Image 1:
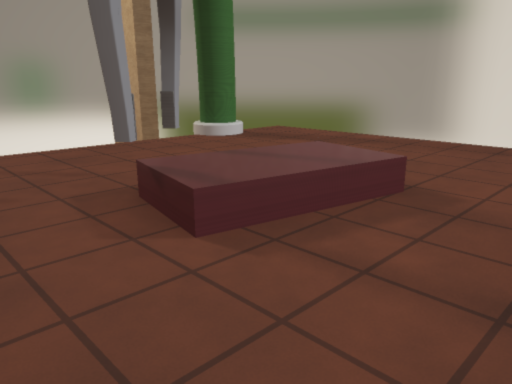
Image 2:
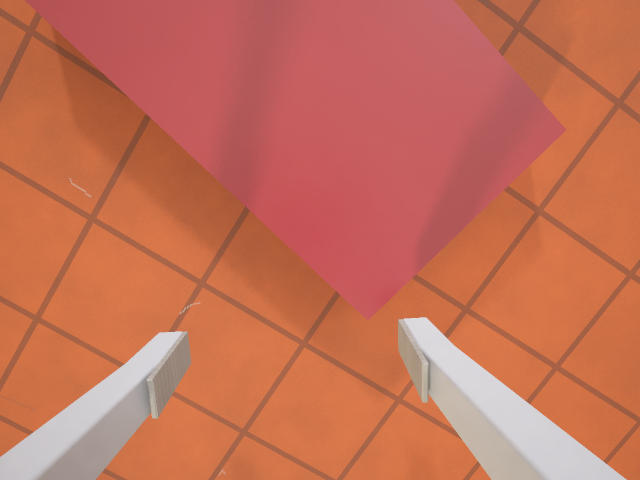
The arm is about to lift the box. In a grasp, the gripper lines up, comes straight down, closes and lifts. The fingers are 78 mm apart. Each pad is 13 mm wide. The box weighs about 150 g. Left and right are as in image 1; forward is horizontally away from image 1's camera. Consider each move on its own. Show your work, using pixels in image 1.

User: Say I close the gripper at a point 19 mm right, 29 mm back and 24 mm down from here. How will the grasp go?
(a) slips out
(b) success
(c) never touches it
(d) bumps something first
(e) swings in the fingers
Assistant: Open fingertips: [147, 179] and [185, 159]
Their height above the table: 23 mm
Way in: clear.
The fingers overlap it by 7 mm from their tips.
They meet a corner or a slope.
That's too steep for friction to hold.
Answer: a

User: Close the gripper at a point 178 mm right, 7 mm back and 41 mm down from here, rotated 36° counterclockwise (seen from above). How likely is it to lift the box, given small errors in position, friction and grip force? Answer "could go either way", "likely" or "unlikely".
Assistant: Open fingertips: [333, 172] and [395, 192]
Their height above the table: 6 mm
Way in: a finger hits the box at [328, 148].
Answer: unlikely

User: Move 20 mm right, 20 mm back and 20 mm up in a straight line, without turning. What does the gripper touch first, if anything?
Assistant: Path of the gripper's tip: [151, 133] to [168, 111]
Height above the table: 47 mm to 67 mm
Nothing is in the way.
Answer: Nothing
